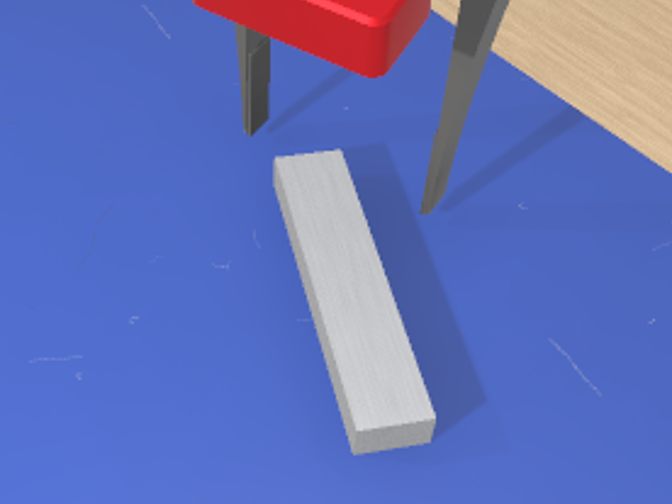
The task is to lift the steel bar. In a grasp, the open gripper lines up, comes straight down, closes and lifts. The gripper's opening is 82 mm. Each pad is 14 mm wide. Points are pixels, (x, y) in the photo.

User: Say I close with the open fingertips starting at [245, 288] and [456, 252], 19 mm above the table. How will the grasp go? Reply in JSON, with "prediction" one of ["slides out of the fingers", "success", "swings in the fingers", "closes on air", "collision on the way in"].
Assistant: {"prediction": "closes on air"}
